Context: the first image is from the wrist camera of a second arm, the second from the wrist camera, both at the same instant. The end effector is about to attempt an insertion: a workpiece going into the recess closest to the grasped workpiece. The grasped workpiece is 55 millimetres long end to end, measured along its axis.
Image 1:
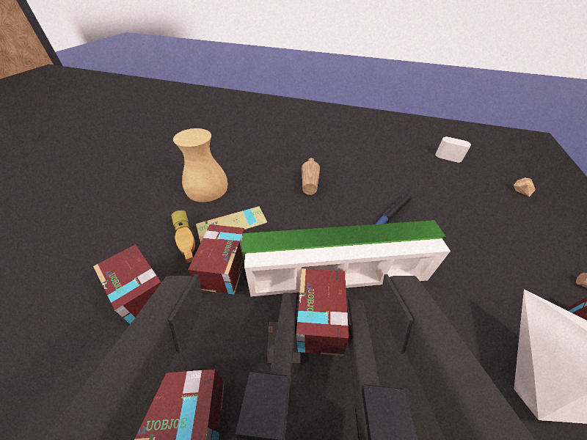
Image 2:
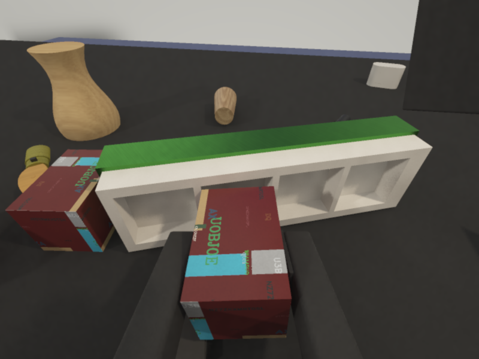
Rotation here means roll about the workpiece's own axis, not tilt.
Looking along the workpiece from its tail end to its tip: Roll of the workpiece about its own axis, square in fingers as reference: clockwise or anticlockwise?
Anticlockwise

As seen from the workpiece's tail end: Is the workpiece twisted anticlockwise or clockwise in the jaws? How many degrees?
4° anticlockwise

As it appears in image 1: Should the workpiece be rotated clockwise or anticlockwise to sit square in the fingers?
Clockwise

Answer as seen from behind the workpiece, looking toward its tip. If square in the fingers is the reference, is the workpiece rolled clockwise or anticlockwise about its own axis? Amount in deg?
4° anticlockwise
